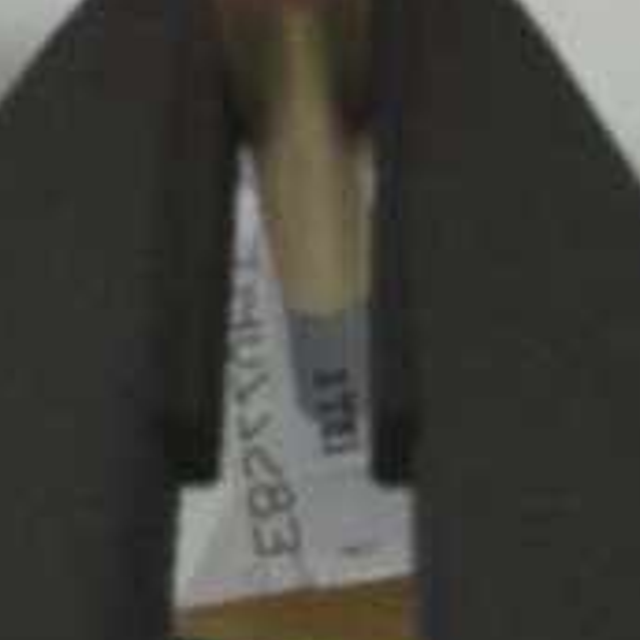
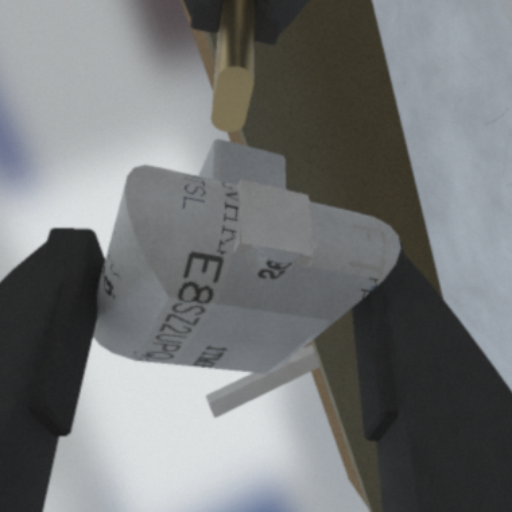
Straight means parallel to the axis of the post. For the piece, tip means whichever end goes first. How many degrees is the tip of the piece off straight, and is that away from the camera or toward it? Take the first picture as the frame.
2°, toward the camera

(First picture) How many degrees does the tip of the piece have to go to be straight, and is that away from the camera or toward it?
2°, away from the camera

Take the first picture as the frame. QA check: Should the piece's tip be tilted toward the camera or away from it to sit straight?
The tip should be tilted 2° away from the camera.

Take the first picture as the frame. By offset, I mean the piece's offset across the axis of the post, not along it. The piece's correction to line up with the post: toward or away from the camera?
Away
